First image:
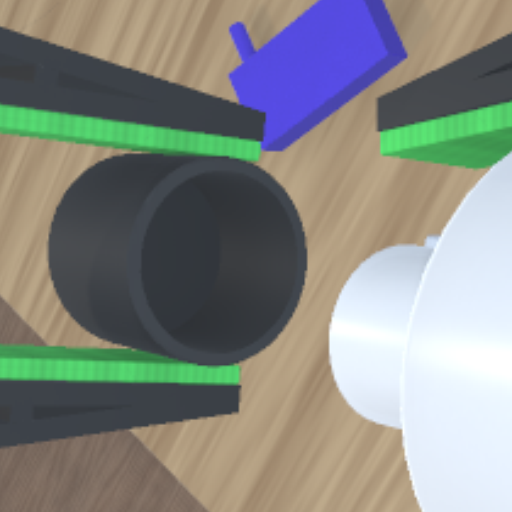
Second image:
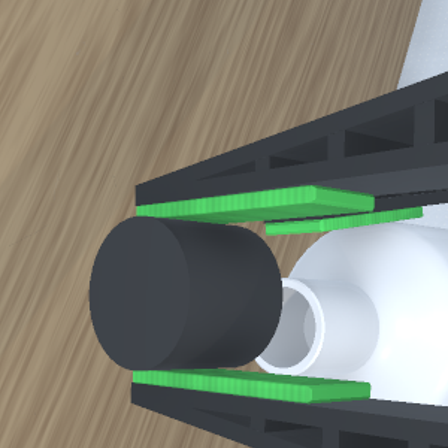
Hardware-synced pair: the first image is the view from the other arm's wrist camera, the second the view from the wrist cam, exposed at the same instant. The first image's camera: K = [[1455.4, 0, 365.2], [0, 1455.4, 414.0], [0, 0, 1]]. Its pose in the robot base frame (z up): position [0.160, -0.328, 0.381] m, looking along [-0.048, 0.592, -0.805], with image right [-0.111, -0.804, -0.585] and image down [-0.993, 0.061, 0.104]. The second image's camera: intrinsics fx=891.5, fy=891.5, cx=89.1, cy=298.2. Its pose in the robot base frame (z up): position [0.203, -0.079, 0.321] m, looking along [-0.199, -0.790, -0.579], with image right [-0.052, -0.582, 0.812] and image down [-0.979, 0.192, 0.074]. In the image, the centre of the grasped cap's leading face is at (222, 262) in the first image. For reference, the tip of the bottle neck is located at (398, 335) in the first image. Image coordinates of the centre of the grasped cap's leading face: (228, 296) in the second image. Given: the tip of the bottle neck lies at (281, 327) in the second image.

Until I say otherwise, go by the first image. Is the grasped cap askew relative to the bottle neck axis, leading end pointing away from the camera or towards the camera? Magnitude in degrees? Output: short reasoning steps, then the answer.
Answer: Leading end at (222, 262)
20 mm back along its center line: (140, 250)
If it were straight, that would be at (135, 250)
The difference has a component of 5.1 px away from the camera
At about 6.84 px/mm, that's 5.1 / 6.84 = 0.7 mm
Its rear end leans asin(0.7 / 20) = 2° that way, so its leading end points towards the camera
Answer: towards, 2 degrees
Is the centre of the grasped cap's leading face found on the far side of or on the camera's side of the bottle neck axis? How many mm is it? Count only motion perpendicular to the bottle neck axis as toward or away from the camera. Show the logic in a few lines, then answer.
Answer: The first image: leading end at (222, 262), bottle neck at (398, 335)
The second image: leading end at (228, 296), bottle neck at (281, 327)
Let g be the gap along the axis, d the offset away from the first image's camera, and s the offset downward in the first image
s ≈ -4.8 mm
In the first image it looks 21.8 mm out along the axis: 0.66 g - 0.75 d - 0.02 s = 21.8
In the second image it looks 9.0 mm out along the axis: 0.62 g + 0.78 d - 0.04 s = 9.0
Solving: g = 24.0 mm, d = -7.8 mm
Answer: camera's side, 7.8 mm
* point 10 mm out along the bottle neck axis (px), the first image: (341, 324)
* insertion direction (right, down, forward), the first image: [0.63, 0.16, -0.76]
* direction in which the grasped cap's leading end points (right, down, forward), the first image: [0.60, 0.16, -0.78]
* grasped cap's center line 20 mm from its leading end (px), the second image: (140, 293)
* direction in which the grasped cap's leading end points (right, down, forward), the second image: [0.80, 0.02, 0.61]
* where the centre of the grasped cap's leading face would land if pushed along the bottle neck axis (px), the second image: (313, 299)
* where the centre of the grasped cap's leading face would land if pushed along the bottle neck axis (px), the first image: (349, 281)
